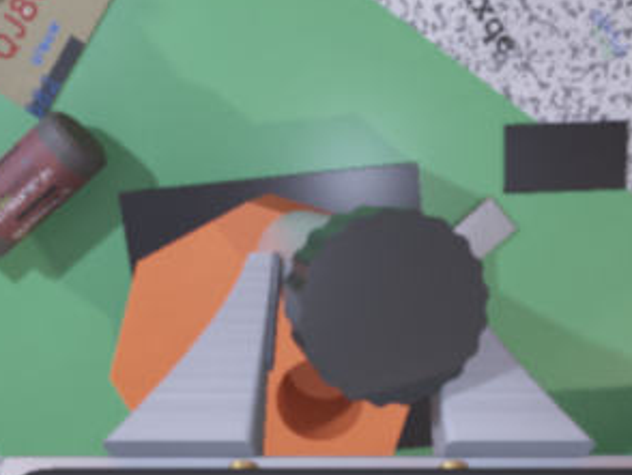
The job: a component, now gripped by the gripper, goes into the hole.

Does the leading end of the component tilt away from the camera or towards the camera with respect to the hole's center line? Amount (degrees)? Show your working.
Leading end at (302, 257)
50 mm back along its center line: (345, 280)
If it were straight, that would be at (284, 292)
The difference has a component of 24.0 px towards the camera
At about 4.41 px/mm, that's 24.0 / 4.41 = 5.4 mm
Its back end leans asin(5.4 / 50) = 6° that way, so its leading end points away from the camera
Final answer: Away, 6°
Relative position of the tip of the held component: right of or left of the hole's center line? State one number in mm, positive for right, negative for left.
-15.9
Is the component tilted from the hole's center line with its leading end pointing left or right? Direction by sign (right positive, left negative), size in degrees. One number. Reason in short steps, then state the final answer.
Leading end at (302, 257)
50 mm back along its center line: (345, 280)
If it were straight, that would be at (284, 292)
The difference has a component of 56.0 px right
At about 4.52 px/mm, that's 56.0 / 4.52 = 12.4 mm
Its back end leans asin(12.4 / 50) = 14° that way, so its leading end points left
Final answer: -14
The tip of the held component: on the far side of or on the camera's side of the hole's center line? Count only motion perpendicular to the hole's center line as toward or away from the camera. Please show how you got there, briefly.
Leading end at (302, 257), hole at (319, 400)
Gap along the axis ≈ 10.3 mm
Pushed straight in, it lands at (305, 252)
Its miss has a component of 140.1 px towards the camera
Scale that way ≈ 3.02 px/mm
Offset = 140.1 / 3.02 = 46.4 mm
Final answer: Camera's side
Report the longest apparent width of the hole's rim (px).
88 px
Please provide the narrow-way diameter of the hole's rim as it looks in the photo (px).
82 px
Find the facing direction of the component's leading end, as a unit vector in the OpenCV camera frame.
[-0.26, -0.14, 0.96]
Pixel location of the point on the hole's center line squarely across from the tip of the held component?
(317, 412)
